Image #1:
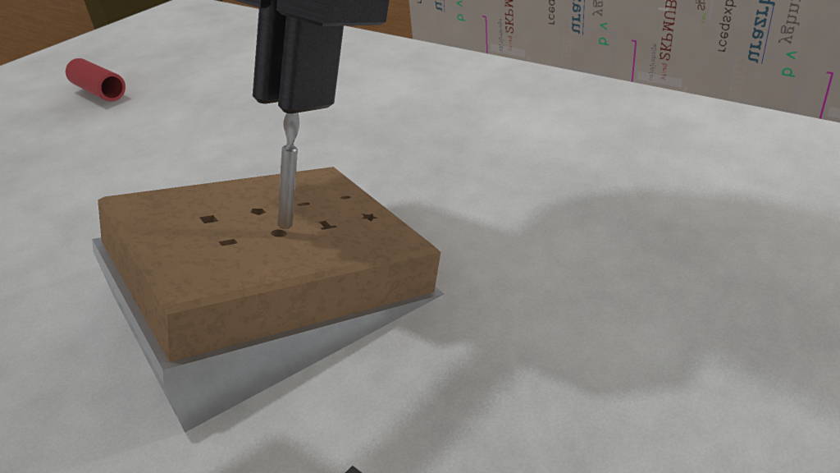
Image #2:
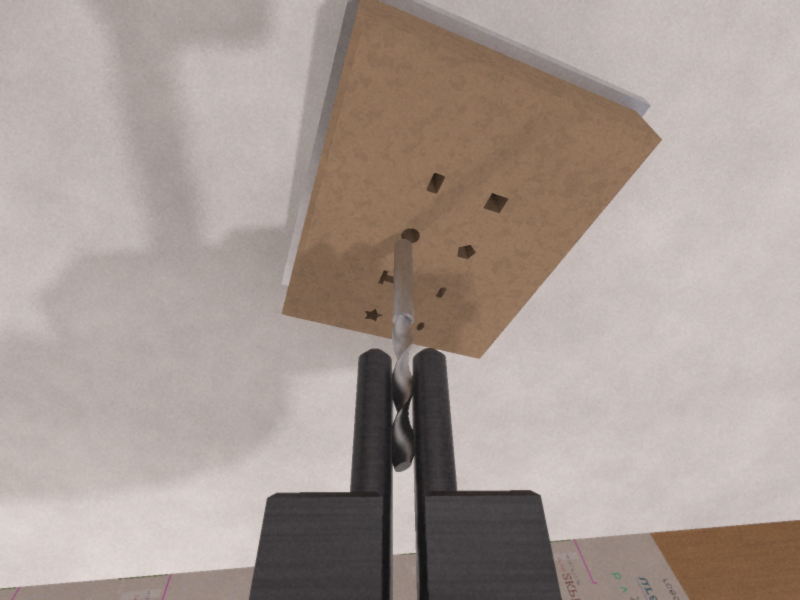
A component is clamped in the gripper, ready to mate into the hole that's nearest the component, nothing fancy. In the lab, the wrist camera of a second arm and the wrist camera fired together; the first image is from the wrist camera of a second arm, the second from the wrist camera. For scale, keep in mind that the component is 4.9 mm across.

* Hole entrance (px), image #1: [278, 233]
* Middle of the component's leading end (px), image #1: [284, 226]
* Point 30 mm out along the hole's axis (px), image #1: [282, 148]
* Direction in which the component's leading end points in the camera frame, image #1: [-0.14, 0.88, 0.46]
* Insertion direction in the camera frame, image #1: [-0.13, 0.88, 0.46]
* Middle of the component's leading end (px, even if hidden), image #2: [403, 244]
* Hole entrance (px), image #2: [410, 235]
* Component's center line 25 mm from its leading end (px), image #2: [403, 313]
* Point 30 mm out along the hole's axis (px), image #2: [413, 316]
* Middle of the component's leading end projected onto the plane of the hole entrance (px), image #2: [403, 237]
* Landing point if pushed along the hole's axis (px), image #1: [284, 235]

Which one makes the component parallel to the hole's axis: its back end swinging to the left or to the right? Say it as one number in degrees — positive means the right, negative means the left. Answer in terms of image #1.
-1

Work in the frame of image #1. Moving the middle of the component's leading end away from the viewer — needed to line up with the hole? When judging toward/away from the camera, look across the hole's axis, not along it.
Yes

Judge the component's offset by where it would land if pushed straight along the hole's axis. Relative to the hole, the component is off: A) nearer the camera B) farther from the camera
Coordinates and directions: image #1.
A

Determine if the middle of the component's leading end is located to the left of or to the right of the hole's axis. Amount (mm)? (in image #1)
1.8 mm right

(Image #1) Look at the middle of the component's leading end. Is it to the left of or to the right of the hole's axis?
Right
